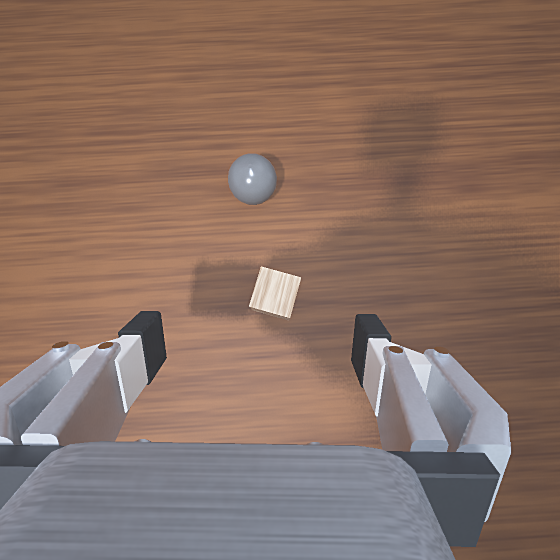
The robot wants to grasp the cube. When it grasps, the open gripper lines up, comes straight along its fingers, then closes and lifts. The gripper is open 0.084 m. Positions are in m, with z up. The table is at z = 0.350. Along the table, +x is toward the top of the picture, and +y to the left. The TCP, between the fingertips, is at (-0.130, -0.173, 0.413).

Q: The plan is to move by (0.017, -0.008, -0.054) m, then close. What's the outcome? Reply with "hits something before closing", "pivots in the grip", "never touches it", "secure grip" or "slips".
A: secure grip

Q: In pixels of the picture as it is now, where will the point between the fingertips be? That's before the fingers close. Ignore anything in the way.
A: (277, 310)
